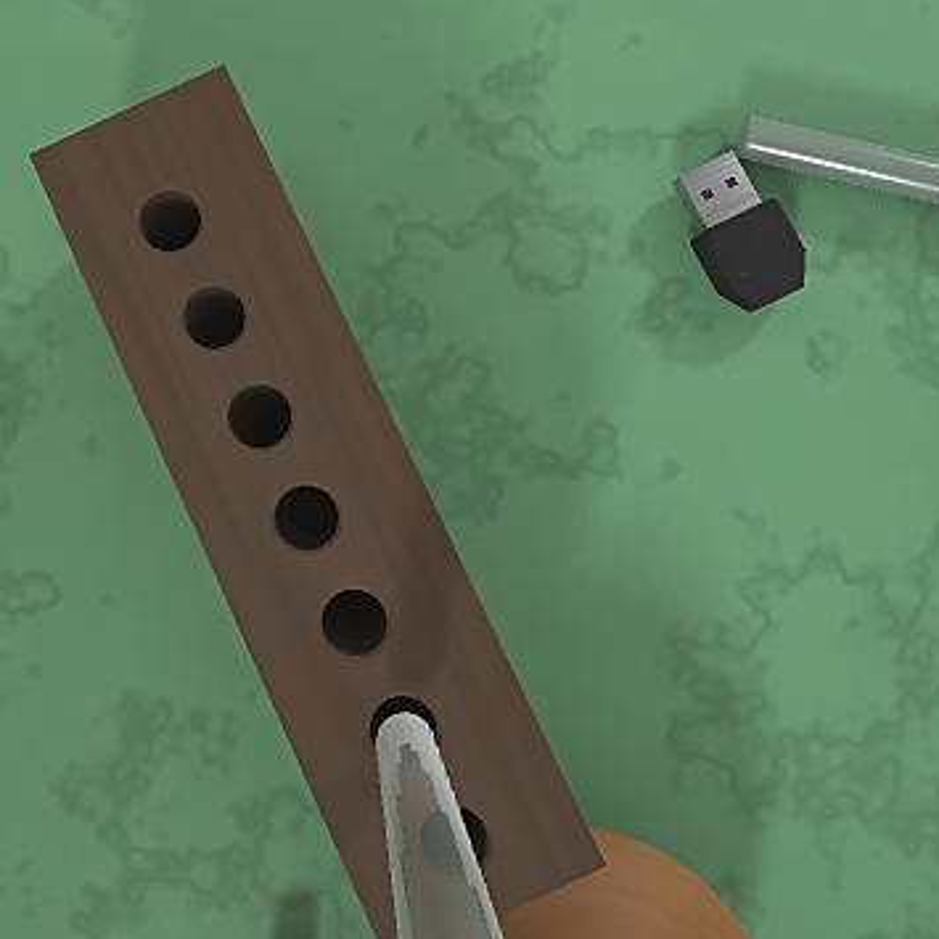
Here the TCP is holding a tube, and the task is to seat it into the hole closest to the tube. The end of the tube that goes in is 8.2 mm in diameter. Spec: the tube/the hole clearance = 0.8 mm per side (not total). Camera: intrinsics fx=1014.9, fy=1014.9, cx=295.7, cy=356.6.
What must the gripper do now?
It's lined up and straight, so guide it straight in.
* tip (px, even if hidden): (404, 741)
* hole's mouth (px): (403, 731)
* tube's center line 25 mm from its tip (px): (417, 797)
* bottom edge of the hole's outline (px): (404, 766)
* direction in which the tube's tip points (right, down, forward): [0.05, 0.12, 0.99]
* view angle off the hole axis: 14°
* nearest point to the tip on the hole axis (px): (406, 741)
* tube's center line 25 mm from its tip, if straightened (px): (418, 797)
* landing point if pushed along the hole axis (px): (402, 732)
